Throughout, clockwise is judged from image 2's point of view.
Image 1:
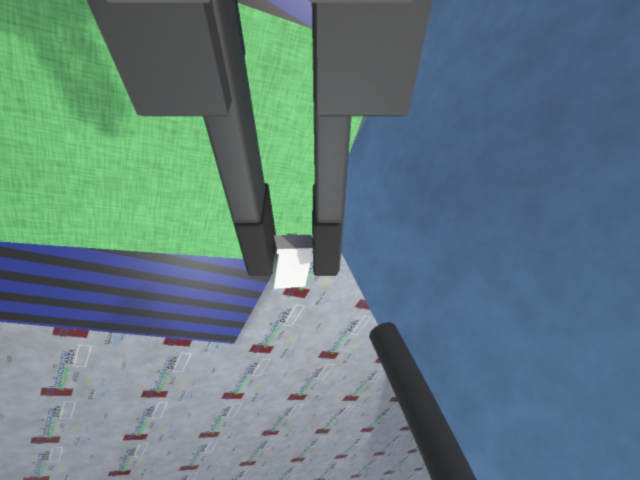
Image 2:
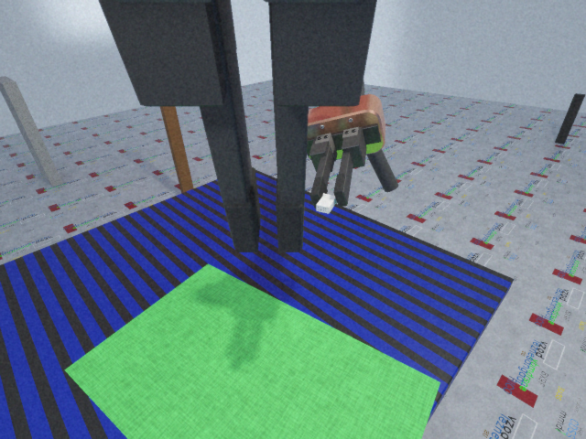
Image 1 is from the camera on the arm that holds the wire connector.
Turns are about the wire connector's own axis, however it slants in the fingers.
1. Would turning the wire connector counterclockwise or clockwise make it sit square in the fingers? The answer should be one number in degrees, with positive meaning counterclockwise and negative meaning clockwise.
15

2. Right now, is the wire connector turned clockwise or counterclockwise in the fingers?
clockwise
